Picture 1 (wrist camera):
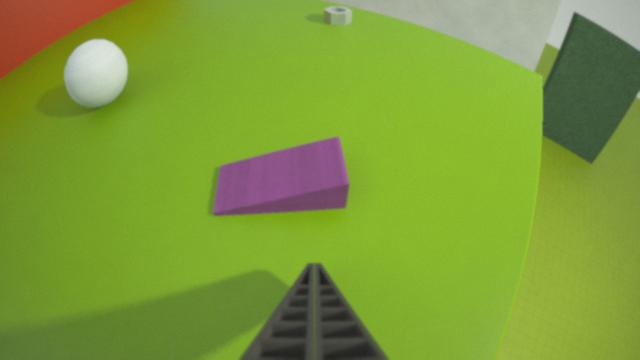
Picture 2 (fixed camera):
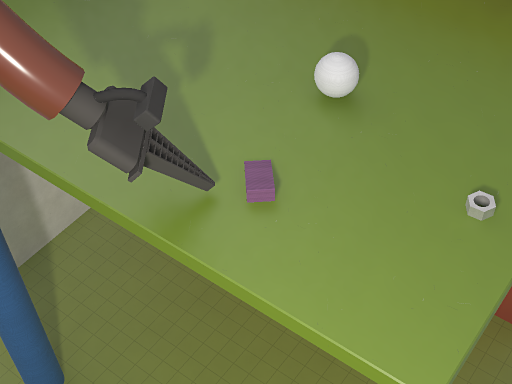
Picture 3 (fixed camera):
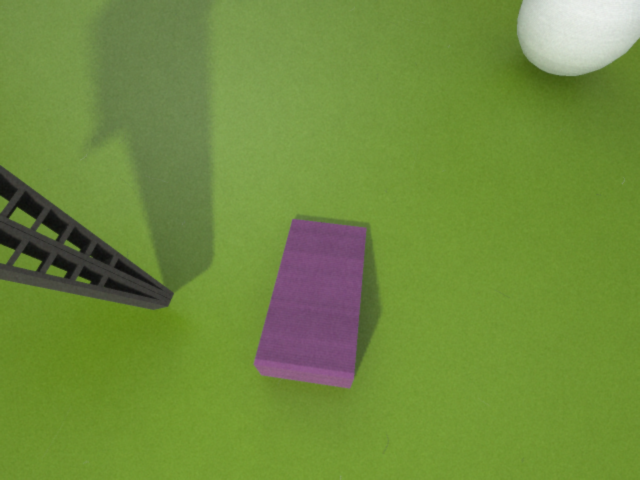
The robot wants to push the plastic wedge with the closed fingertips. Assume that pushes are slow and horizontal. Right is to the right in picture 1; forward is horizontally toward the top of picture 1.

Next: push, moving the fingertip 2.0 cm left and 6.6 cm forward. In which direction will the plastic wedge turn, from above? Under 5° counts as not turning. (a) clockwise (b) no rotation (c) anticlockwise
a
